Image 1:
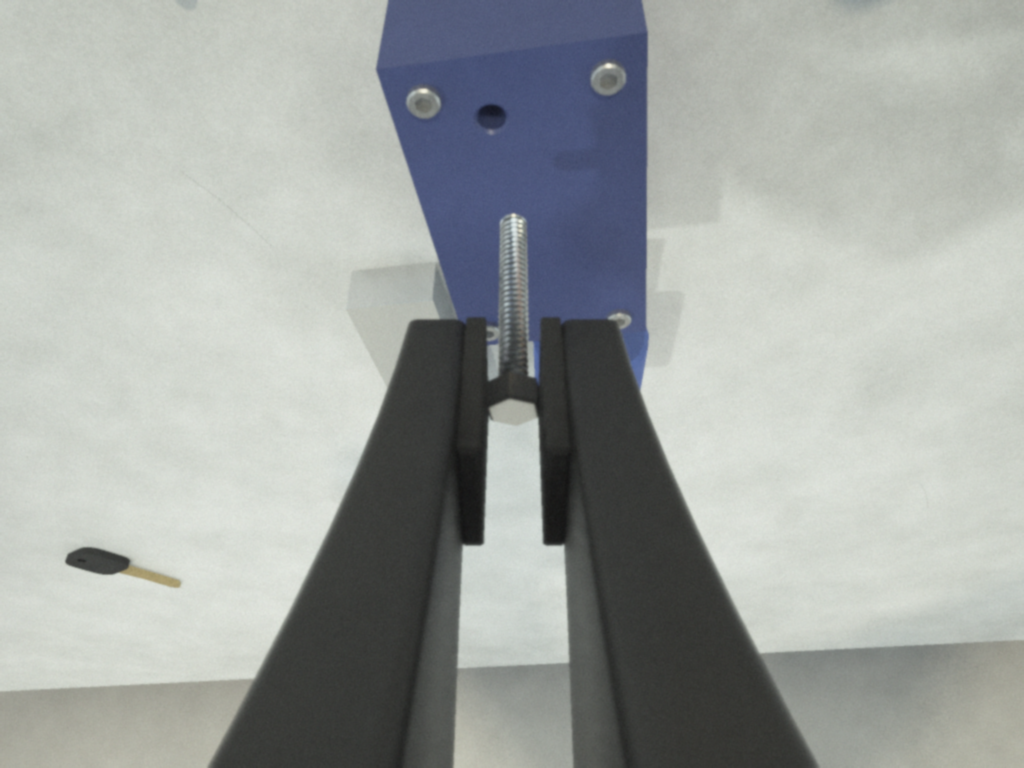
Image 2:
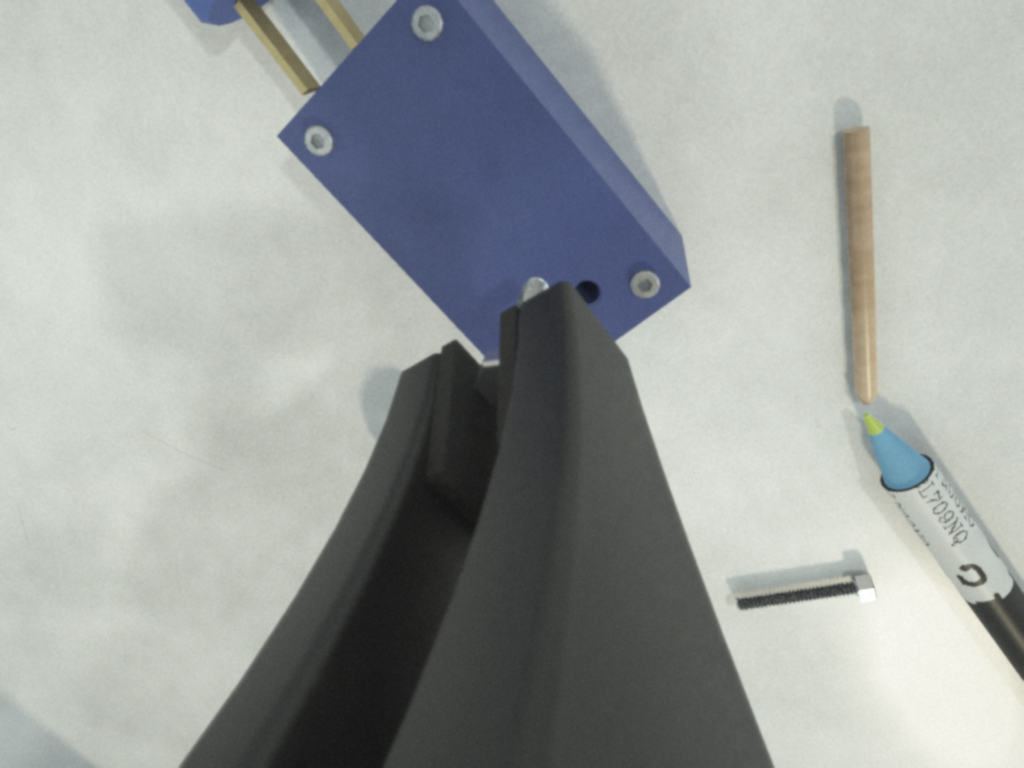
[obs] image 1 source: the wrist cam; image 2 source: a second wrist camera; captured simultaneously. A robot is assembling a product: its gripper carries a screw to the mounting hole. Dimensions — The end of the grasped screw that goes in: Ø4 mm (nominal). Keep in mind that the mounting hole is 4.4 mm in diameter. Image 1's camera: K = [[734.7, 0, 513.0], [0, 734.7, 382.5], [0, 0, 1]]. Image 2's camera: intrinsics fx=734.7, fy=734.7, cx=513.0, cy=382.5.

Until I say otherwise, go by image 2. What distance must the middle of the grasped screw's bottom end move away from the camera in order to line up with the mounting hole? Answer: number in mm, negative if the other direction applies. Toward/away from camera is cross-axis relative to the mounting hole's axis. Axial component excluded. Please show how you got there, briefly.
Image 2: tip at (536, 288), mounting hole at (586, 293)
Image 1: tip at (513, 222), mounting hole at (491, 119)
Let g be the gap along the axis, d the offset away from image 2's camera, and s the offset to the right in image 2
s ≈ -8.2 mm
In image 2 it looks 0.6 mm out along the axis: 0.36 g + 0.93 d + 0.08 s = 0.6
In image 1 it looks 14.2 mm out along the axis: 0.59 g - 0.59 d - 0.55 s = 14.2
Solving: g = 12.8 mm, d = -3.6 mm
Answer: 3.6
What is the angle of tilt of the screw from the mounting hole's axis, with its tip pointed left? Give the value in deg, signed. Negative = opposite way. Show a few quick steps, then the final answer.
Tip at (536, 288)
10 mm back along its center line: (527, 312)
If it were straight, that would be at (527, 312)
The difference has a component of 0.0 px left
At about 6.91 px/mm, that's 0.0 / 6.91 = 0.0 mm
Its tail end leans asin(0.0 / 10) = 0° that way
Answer: 0
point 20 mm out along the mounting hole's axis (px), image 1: (488, 214)
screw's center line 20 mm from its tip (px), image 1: (513, 330)
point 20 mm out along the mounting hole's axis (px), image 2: (578, 340)
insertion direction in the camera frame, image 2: [0.15, -0.46, 0.87]
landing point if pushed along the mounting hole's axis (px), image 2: (545, 262)
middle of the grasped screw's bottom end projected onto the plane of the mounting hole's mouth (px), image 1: (513, 165)
